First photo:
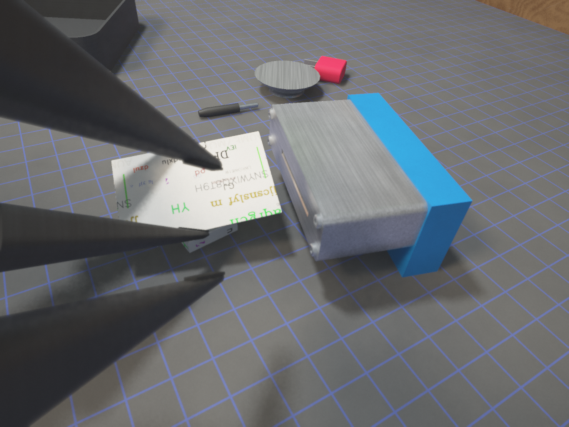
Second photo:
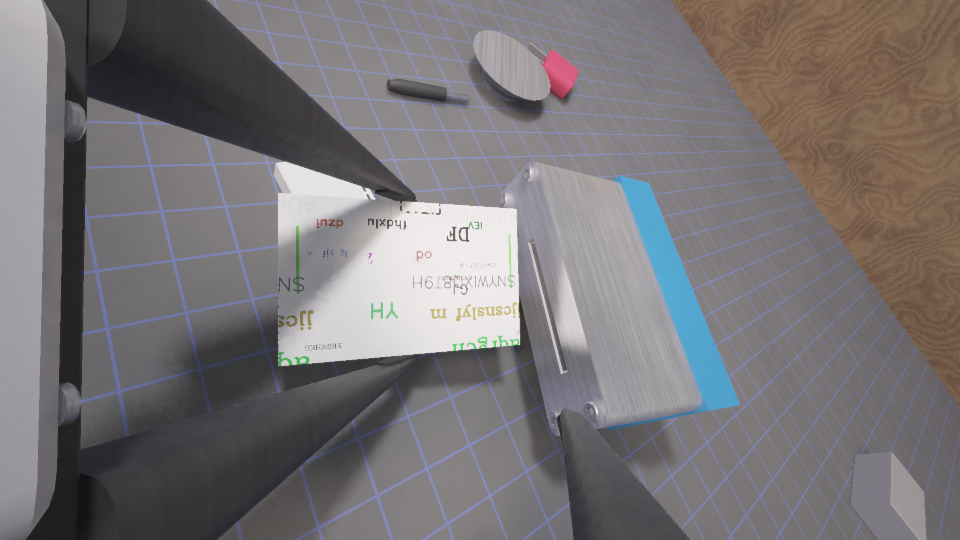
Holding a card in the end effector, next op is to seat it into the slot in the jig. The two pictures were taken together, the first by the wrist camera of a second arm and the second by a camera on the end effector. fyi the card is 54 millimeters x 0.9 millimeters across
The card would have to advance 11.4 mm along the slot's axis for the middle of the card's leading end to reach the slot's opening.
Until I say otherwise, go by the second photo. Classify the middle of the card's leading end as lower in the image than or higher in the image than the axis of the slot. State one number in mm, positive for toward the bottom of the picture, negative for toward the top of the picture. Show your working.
Tip at [517, 276], slot at [546, 302]
Gap along the axis ≈ 11.4 mm
Pushed straight in, it lands at [540, 277]
Its miss has a component of 23.8 px toward the top of the picture
Scale that way ≈ 2.46 px/mm
Offset = 23.8 / 2.46 = 9.7 mm
So: -9.7
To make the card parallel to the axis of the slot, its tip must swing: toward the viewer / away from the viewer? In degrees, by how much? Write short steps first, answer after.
Tip at [517, 276]
50 mm back along its center line: [392, 277]
If it were straight, that would be at [397, 268]
The difference has a component of 5.1 px away from the viewer
At about 0.97 px/mm, that's 5.1 / 0.97 = 5.3 mm
Its rear end leans asin(5.3 / 50) = 6° that way, so its tip points toward the viewer
So: 6° away
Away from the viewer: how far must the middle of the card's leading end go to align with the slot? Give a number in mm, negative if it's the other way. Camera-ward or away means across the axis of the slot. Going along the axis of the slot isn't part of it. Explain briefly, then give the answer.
The second photo: tip at [517, 276], slot at [546, 302]
The first photo: tip at [269, 170], slot at [293, 179]
Let g be the gap along the axis, d the offset away from the second photo's camera, and s the offset downward in the second photo
s ≈ -9.7 mm
In the second photo it looks 11.3 mm out along the axis: 0.77 g + 0.64 d + 0.02 s = 11.3
In the first photo it looks 13.1 mm out along the axis: 0.97 g + 0.22 d - 0.11 s = 13.1
Solving: g = 11.5 mm, d = 4.2 mm
So: -4.2
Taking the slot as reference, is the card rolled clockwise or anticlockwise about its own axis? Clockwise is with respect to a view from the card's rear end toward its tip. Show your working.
Across its tip, its midline runs from [516, 212] to [519, 341]
Matched to the slot, that would run from [504, 221] to [533, 338]
So it's rolled about 23° clockwise
So: clockwise
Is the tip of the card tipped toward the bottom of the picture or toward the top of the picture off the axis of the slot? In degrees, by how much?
4° up
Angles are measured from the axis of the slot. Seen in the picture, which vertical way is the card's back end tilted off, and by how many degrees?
Down, 4°
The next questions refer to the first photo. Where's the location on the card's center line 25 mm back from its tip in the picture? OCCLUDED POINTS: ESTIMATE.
[227, 179]
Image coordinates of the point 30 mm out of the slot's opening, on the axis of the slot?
[240, 185]
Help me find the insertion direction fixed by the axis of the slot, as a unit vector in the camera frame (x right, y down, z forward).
[0.97, -0.12, 0.22]
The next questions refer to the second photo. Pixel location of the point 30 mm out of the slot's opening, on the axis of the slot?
[482, 300]
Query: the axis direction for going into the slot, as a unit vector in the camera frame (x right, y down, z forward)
[0.86, 0.06, 0.51]
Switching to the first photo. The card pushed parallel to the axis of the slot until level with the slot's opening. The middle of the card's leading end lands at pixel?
[289, 168]
